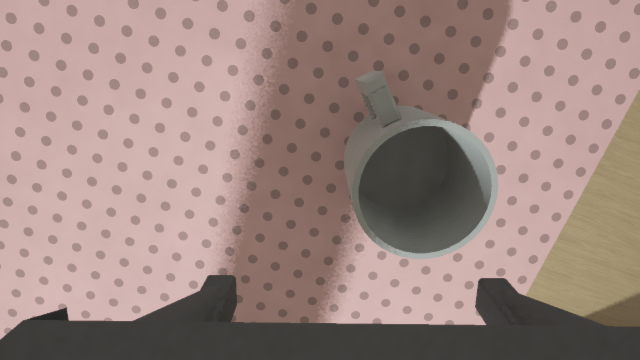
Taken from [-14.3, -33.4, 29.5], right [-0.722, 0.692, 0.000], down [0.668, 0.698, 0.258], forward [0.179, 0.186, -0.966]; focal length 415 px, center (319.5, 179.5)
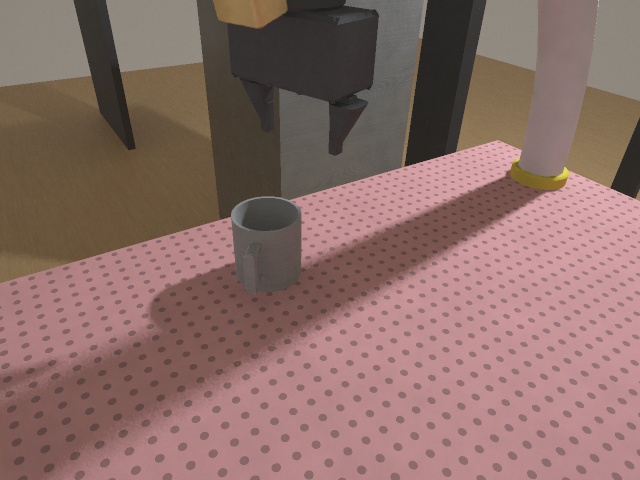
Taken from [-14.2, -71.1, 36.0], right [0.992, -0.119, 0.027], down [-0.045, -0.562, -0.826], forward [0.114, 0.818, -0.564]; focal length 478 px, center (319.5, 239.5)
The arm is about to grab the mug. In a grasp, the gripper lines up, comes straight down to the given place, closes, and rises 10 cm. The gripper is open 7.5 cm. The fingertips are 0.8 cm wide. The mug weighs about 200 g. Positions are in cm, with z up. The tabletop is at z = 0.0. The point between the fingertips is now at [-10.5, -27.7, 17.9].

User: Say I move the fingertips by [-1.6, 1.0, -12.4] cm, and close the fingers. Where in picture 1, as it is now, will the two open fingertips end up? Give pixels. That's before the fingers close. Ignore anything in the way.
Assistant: [308, 177] and [432, 179]

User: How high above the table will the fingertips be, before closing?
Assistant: 5.5 cm

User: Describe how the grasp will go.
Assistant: It's held firmly, and lifts cleanly.
